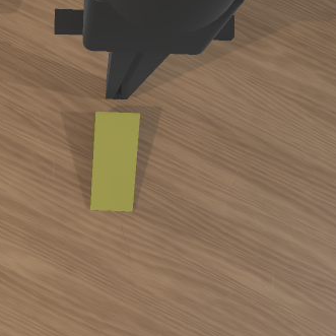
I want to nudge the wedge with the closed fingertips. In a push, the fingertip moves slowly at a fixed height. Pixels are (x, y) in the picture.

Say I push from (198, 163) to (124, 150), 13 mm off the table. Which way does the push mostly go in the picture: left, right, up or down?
left

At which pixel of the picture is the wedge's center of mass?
(114, 151)

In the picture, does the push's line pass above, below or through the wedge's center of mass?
Through it

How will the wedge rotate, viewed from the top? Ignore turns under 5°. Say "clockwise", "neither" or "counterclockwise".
neither
